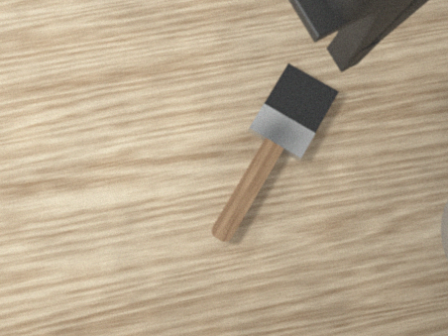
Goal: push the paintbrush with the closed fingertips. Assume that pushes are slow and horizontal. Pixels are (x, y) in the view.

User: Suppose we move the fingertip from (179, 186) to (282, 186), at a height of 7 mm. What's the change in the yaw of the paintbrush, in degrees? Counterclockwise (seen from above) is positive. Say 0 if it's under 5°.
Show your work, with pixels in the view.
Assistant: In the view, it goes mostly right.
The center of mass is at (276, 139).
The push's line passes below the center of mass.
Pushing right, below the center of mass, turns it counterclockwise.
Answer: 32
